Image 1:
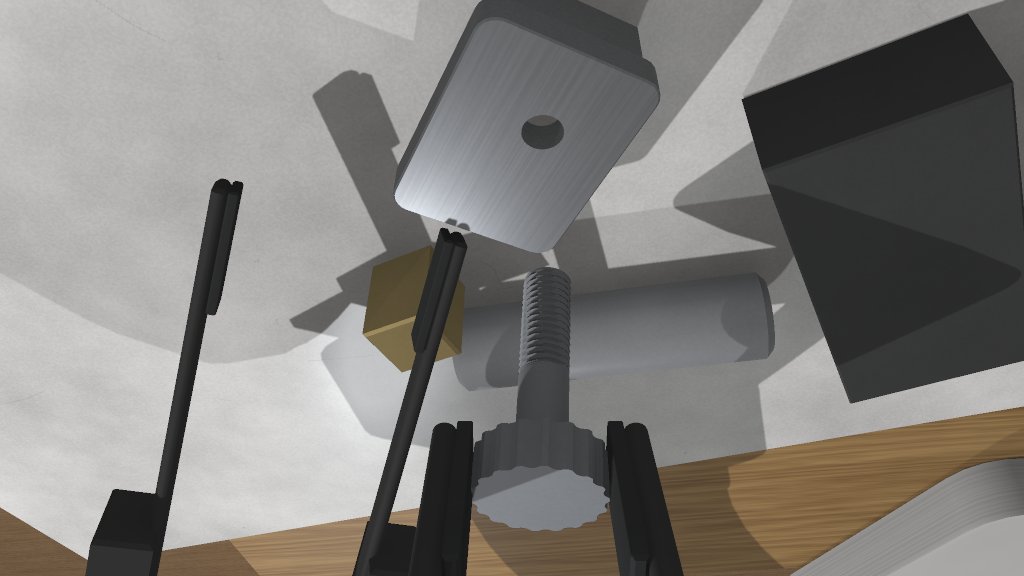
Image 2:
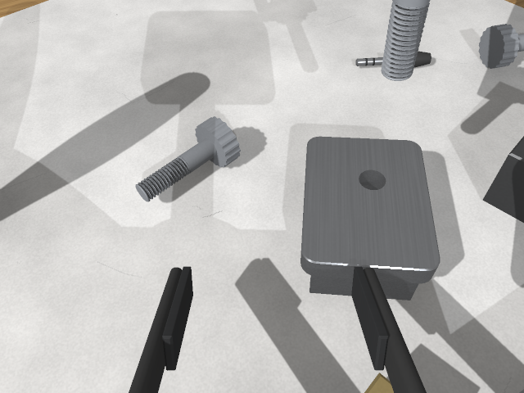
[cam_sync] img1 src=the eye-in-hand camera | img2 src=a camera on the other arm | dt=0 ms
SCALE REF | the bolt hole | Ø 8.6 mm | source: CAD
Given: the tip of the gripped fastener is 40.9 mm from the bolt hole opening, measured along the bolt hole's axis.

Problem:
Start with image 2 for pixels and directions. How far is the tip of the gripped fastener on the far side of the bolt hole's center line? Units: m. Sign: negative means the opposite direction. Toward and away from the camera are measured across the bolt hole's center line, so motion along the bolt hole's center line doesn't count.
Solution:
0.0006
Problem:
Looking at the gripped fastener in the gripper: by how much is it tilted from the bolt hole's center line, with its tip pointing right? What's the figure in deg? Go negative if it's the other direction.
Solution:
1.6
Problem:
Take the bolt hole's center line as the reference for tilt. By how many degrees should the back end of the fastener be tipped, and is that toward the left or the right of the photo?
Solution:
1.6°, toward the right.
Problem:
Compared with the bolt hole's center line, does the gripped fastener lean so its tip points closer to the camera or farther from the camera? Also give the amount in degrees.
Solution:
2.6° farther
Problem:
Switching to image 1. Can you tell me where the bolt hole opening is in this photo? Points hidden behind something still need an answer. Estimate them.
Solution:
(542, 132)
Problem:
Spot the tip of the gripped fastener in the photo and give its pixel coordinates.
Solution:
(547, 281)
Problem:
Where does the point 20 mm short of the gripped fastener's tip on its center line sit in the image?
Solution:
(543, 380)
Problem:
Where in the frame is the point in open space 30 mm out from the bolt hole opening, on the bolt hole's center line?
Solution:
(545, 238)
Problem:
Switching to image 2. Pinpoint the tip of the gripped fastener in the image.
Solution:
(396, 71)
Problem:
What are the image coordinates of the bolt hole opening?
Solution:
(372, 179)
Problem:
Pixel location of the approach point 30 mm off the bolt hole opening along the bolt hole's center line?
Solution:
(389, 107)
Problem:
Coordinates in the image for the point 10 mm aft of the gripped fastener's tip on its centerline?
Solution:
(403, 36)
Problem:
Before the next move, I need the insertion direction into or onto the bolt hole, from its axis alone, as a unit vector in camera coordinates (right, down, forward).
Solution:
[0.04, 0.62, 0.78]
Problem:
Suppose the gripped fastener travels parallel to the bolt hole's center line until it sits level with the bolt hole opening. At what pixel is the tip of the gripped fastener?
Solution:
(371, 178)
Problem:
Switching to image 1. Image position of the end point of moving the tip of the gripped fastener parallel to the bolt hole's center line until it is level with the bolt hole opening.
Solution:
(543, 129)
